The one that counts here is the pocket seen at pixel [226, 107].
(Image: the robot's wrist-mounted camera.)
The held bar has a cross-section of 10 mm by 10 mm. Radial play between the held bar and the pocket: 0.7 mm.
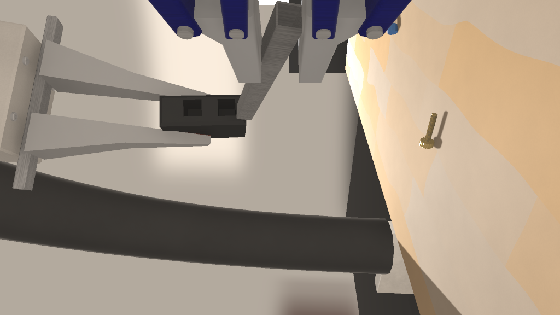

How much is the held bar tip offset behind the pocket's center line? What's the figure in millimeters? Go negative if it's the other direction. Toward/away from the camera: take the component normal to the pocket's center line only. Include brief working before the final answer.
Leading end at (244, 112), pocket at (226, 107)
Gap along the axis ≈ 2.9 mm
Pushed straight in, it lands at (244, 113)
Its miss has a component of 5.7 px toward the viewer
Scale that way ≈ 1.47 px/mm
Offset = 5.7 / 1.47 = 3.9 mm
Final answer: -3.9
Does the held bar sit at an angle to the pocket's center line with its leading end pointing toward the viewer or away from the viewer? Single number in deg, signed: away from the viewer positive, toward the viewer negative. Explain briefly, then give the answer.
Leading end at (244, 112)
50 mm back along its center line: (259, 80)
If it were straight, that would be at (247, 80)
The difference has a component of 1.3 px away from the viewer
At about 1.89 px/mm, that's 1.3 / 1.89 = 0.7 mm
Its rear end leans asin(0.7 / 50) = 1° that way, so its leading end points toward the viewer
Final answer: -1
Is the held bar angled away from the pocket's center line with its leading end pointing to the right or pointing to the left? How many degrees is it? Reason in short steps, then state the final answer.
Leading end at (244, 112)
50 mm back along its center line: (259, 80)
If it were straight, that would be at (247, 80)
The difference has a component of 12.2 px to the right
At about 2.01 px/mm, that's 12.2 / 2.01 = 6.1 mm
Its rear end leans asin(6.1 / 50) = 7° that way, so its leading end points to the left
Final answer: Left, 7 deg
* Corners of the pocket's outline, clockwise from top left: (217, 99), (235, 98), (235, 115), (218, 115)
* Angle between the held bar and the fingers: 15 deg
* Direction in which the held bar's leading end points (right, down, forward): [-0.25, 0.19, 0.95]
